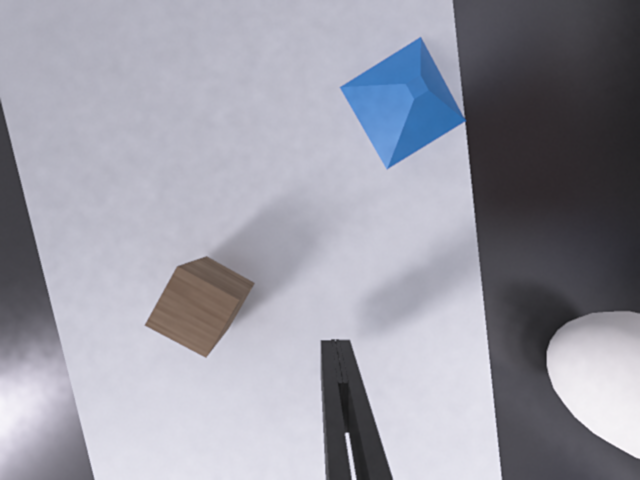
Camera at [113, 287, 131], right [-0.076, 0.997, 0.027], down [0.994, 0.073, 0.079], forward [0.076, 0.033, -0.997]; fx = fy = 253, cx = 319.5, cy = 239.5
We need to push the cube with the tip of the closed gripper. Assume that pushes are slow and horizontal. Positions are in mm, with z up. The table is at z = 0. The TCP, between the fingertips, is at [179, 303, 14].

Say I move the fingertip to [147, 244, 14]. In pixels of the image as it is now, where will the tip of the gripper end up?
[214, 284]

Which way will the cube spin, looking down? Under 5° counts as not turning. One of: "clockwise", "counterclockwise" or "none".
counterclockwise

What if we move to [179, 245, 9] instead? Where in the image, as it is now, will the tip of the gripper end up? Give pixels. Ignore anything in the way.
[218, 345]

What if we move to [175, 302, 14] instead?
[333, 350]
